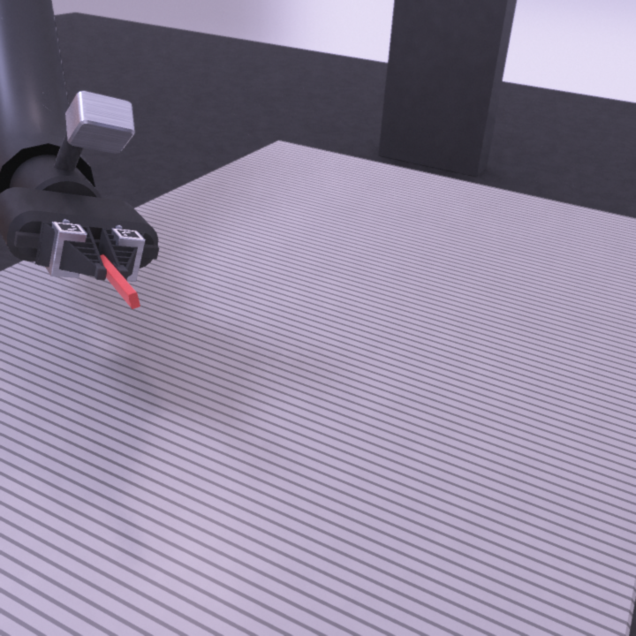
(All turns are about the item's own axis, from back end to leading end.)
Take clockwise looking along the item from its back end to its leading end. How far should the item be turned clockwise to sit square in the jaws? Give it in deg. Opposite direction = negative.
-23.1
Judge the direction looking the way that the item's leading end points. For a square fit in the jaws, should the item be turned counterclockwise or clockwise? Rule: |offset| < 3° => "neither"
counterclockwise
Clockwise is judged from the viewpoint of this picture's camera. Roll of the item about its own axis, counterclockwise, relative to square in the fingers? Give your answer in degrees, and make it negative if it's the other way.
23.1
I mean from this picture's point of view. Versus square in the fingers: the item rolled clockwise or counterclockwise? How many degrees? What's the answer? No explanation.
counterclockwise, 23.1°
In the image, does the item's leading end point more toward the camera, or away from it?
toward
